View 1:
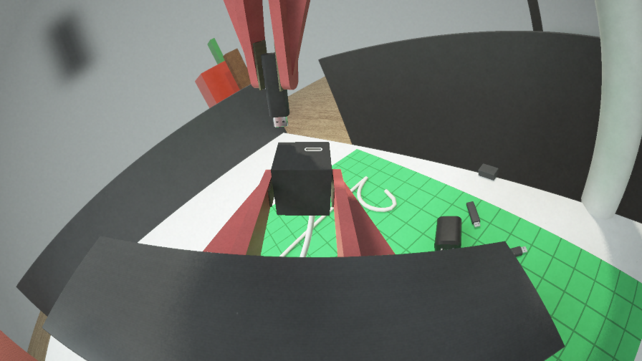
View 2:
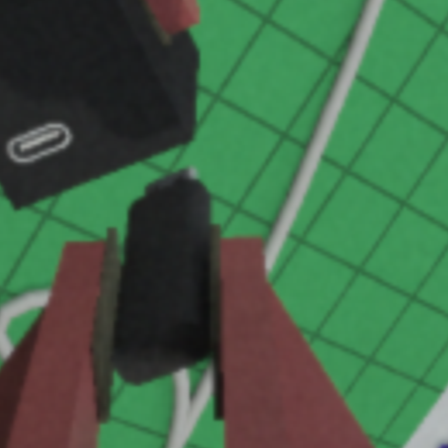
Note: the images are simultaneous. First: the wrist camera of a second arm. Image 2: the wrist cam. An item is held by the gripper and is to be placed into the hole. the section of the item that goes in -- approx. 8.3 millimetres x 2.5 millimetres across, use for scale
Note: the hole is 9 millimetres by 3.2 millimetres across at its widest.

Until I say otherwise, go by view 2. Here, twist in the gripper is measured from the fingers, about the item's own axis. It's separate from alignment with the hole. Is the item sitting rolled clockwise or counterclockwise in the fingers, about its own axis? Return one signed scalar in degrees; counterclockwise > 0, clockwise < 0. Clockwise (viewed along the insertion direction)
23
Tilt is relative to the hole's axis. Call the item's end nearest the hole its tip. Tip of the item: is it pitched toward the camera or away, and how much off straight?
Away, 5°
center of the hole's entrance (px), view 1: (313, 149)
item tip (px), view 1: (281, 125)
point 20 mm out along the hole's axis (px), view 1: (313, 116)
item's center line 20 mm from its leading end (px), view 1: (276, 93)
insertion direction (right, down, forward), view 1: [0.00, 0.80, 0.59]
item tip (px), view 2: (171, 181)
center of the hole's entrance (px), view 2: (38, 142)
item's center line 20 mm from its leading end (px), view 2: (166, 252)
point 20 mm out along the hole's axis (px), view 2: (18, 214)
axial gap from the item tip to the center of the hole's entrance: 11.0 mm
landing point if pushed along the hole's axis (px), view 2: (174, 143)
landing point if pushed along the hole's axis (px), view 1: (282, 142)
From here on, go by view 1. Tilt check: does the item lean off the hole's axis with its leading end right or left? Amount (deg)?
3° right
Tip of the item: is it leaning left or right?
Right.
